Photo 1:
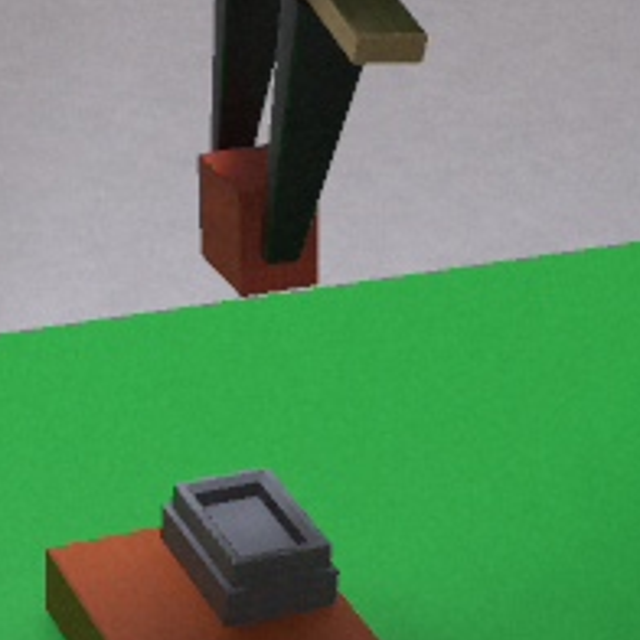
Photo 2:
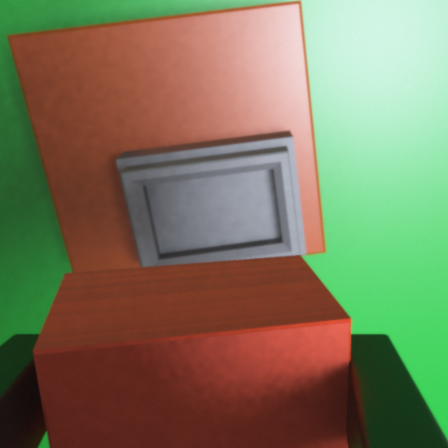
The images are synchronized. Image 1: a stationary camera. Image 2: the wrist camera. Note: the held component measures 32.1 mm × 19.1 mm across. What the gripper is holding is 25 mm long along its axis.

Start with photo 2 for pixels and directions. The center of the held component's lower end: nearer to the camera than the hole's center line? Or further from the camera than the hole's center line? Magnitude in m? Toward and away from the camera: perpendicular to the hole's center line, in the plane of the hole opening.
0.0041 m nearer
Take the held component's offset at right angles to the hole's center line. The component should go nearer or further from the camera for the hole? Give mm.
Further, 4.1 mm.
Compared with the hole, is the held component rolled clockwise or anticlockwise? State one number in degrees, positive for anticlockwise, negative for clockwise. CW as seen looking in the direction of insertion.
-6.2
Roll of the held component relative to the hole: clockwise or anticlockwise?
clockwise
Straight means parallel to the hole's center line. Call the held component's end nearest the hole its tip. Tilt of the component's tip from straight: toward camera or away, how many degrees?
Away, 4.5°
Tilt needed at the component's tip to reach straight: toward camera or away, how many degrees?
Toward, 4.5°
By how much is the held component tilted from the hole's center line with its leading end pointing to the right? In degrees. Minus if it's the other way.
-7.1
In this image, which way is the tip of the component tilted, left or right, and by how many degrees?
Left, 7.1 degrees
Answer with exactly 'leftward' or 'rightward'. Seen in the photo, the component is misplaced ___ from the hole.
leftward
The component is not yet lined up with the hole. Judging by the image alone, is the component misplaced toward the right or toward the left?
Toward the left
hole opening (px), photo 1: (251, 512)
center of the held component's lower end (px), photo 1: (257, 270)
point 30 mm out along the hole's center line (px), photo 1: (260, 411)
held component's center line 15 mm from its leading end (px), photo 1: (257, 207)
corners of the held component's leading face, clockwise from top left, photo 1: (200, 255), (273, 244), (317, 285), (240, 297)
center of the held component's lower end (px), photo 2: (192, 326)
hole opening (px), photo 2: (214, 217)
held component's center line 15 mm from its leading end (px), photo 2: (199, 374)
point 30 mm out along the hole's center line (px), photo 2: (209, 259)
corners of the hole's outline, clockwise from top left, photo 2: (141, 187), (273, 170), (283, 245), (157, 262)
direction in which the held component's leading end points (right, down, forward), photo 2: [-0.22, -0.32, 0.92]
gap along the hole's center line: 0.0690 m
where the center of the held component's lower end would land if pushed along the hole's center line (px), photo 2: (211, 201)
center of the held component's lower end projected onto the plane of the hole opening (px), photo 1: (236, 515)
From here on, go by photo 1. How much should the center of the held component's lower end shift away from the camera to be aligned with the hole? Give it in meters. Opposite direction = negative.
0.0019
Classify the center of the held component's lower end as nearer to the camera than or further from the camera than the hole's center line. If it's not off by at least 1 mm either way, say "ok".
nearer
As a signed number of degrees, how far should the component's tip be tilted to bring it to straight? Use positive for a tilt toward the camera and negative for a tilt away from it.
-6.2°
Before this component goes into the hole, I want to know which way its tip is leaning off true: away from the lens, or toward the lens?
Toward the lens
